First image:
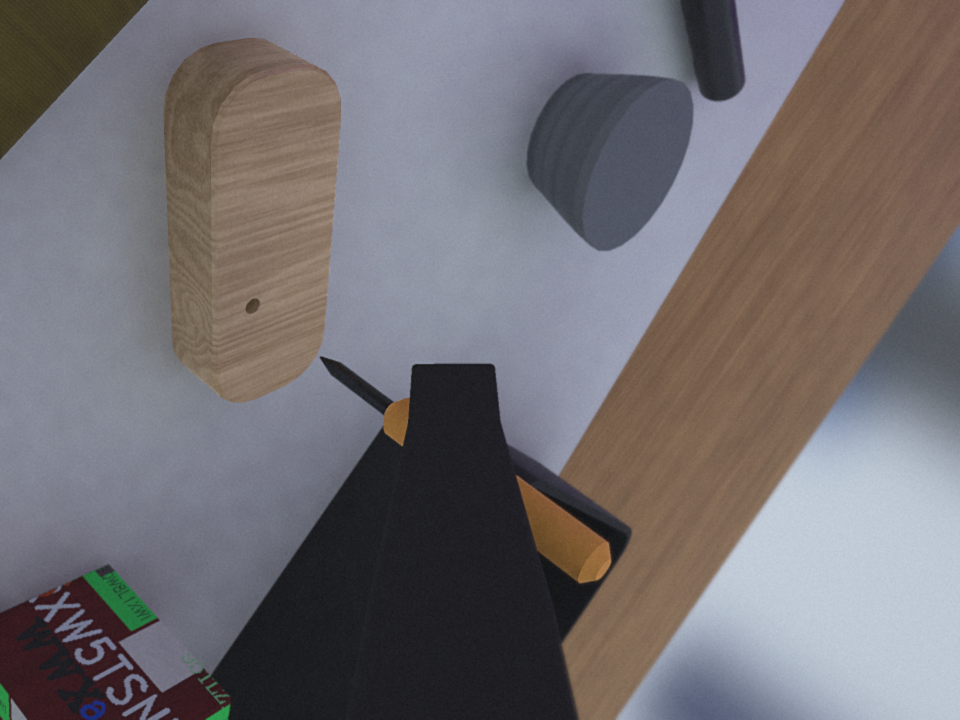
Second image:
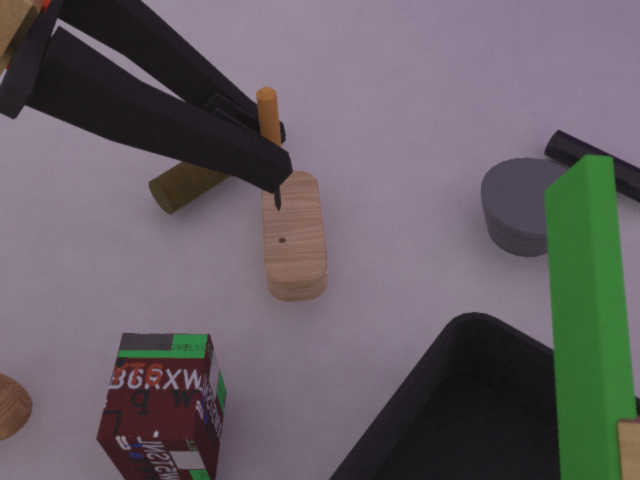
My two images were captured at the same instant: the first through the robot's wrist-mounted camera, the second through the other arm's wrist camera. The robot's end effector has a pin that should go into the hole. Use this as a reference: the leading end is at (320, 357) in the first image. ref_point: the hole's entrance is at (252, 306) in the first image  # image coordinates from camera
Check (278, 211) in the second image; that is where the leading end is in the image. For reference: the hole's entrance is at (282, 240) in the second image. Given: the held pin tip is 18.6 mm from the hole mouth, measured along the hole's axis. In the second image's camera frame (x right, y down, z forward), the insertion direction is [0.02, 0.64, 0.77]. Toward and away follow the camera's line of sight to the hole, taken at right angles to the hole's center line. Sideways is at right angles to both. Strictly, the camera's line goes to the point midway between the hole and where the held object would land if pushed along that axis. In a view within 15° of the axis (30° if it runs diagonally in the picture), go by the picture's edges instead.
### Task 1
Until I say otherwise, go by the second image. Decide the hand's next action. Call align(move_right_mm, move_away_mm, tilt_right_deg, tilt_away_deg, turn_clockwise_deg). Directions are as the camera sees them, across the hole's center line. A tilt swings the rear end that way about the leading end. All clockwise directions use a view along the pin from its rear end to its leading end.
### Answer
align(0.0, 0.0, 0, 0, 0)
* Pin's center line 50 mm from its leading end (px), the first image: (546, 527)
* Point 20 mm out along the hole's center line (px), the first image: (326, 361)
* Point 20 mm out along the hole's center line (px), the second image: (278, 208)
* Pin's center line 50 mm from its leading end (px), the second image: (268, 113)
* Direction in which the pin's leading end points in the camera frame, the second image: [0.02, 0.64, 0.77]
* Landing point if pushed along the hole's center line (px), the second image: (282, 240)
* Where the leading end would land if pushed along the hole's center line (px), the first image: (252, 306)
